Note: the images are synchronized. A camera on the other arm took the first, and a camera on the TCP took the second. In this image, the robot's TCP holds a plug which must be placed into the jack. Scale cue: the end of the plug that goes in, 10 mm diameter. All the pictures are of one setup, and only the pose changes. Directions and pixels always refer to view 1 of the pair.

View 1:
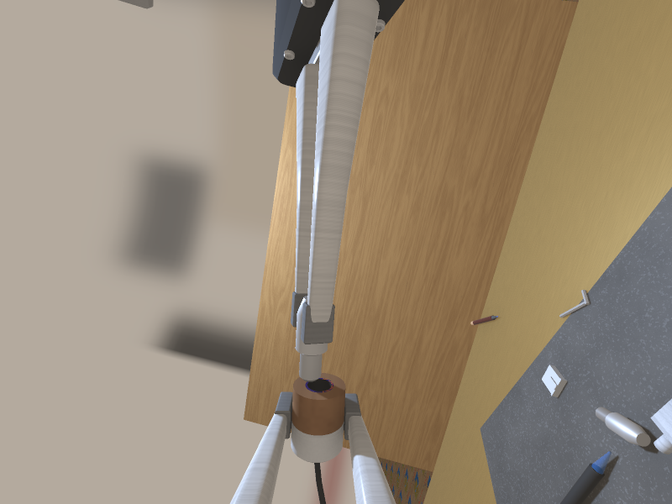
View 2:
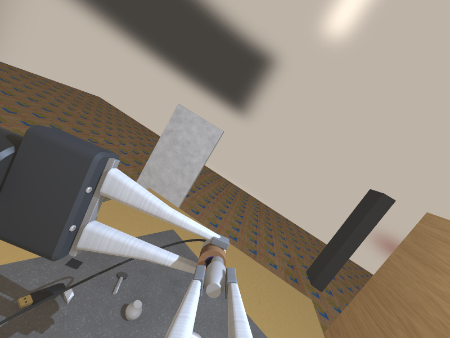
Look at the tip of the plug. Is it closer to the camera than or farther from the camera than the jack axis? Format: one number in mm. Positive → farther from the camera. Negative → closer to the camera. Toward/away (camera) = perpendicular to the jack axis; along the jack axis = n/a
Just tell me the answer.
+3.3
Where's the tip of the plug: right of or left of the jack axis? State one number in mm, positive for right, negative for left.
-4.5
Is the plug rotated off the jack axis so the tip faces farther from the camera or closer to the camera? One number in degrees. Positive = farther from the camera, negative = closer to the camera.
+2.6
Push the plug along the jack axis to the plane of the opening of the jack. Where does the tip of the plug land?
[309, 381]

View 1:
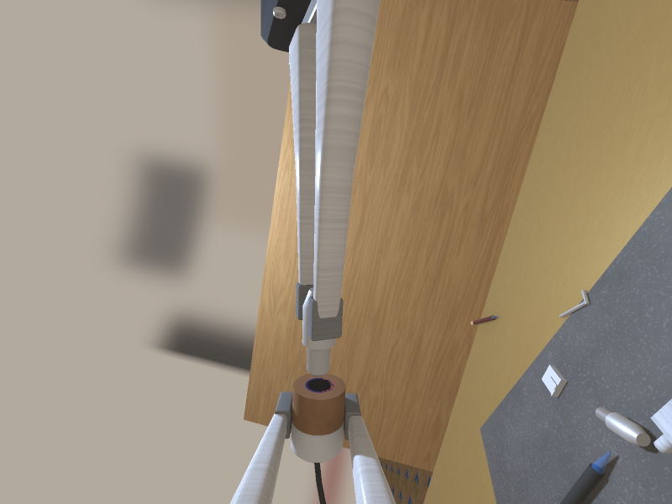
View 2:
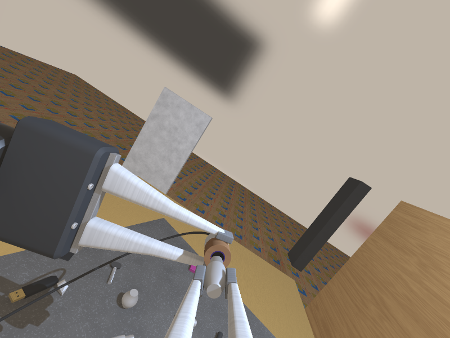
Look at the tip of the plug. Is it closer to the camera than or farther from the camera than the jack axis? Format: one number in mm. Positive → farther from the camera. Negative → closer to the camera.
-1.8
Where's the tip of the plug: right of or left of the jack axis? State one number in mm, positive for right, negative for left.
-0.9
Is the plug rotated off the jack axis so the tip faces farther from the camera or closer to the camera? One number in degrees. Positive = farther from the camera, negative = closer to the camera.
+5.8
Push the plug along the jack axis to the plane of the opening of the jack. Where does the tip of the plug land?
[317, 387]

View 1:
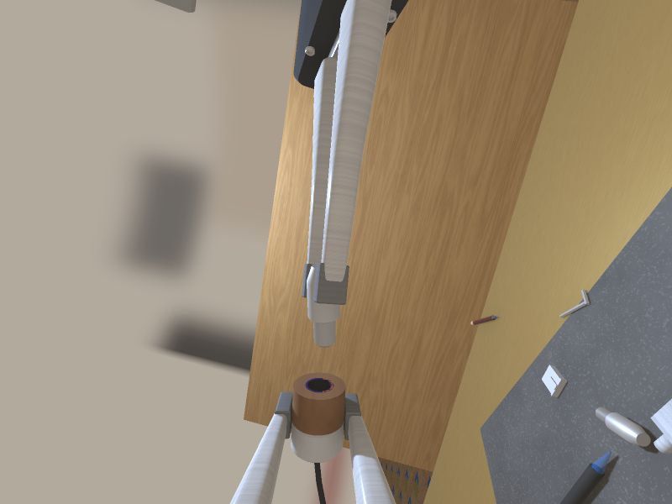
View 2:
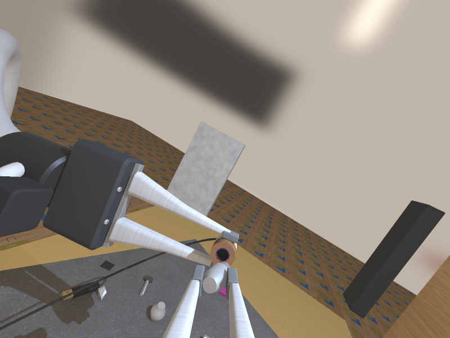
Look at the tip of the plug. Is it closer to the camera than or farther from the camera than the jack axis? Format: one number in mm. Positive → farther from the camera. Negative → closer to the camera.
+4.8
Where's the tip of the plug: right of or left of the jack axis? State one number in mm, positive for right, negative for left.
+1.7
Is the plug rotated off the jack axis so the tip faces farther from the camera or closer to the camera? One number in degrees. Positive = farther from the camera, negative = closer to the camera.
+10.8
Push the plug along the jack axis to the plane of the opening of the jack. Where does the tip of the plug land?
[323, 379]
